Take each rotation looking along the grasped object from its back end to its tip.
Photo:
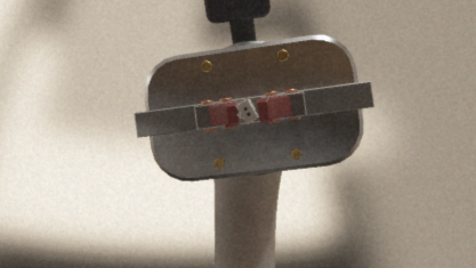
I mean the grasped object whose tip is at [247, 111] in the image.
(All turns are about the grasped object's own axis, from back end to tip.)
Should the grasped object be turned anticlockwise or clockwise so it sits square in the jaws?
Anticlockwise
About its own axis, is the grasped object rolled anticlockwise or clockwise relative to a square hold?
Clockwise
